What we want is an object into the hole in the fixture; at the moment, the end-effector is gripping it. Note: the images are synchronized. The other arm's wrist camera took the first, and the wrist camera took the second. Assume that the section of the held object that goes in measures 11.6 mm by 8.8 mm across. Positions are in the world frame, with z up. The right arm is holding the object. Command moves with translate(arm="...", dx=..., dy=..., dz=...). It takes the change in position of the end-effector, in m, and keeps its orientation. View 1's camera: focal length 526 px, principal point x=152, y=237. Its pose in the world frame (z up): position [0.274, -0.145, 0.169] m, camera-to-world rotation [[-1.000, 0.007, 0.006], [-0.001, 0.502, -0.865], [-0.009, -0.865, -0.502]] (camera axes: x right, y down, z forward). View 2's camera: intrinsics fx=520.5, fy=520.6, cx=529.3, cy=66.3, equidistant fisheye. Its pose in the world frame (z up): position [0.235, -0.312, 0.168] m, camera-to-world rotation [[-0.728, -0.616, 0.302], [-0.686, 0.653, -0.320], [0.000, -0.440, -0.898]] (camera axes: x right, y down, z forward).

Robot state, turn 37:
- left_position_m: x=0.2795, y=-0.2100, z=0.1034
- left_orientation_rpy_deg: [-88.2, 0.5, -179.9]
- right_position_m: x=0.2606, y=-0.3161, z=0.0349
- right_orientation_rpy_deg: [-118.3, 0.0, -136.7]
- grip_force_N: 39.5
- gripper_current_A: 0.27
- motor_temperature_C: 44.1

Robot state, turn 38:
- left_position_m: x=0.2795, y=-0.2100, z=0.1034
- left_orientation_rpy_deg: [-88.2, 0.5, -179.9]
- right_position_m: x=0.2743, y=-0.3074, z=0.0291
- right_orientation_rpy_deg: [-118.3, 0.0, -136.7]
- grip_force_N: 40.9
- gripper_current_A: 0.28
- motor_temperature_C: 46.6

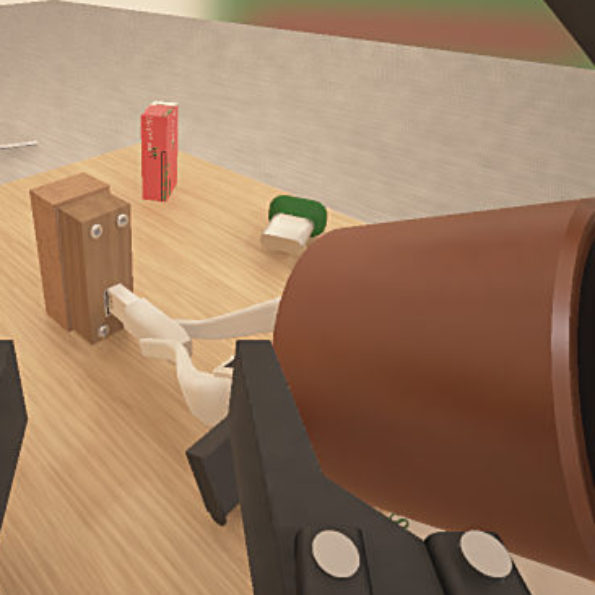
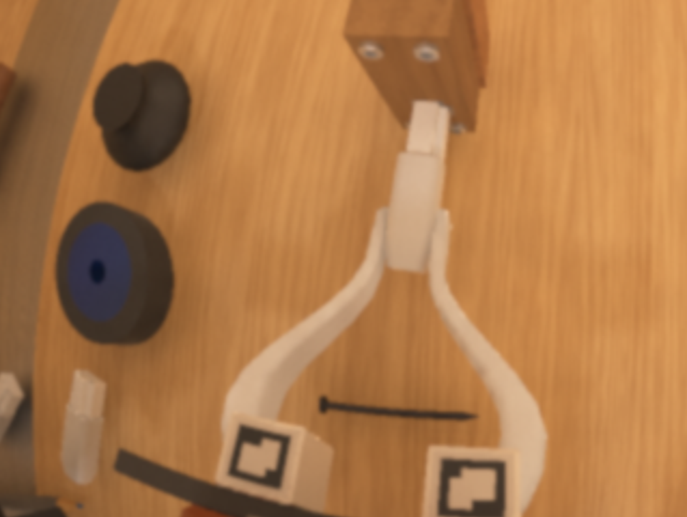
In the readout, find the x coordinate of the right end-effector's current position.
0.2743
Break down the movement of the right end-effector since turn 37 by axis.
x=0.0137, y=0.0087, z=-0.0058
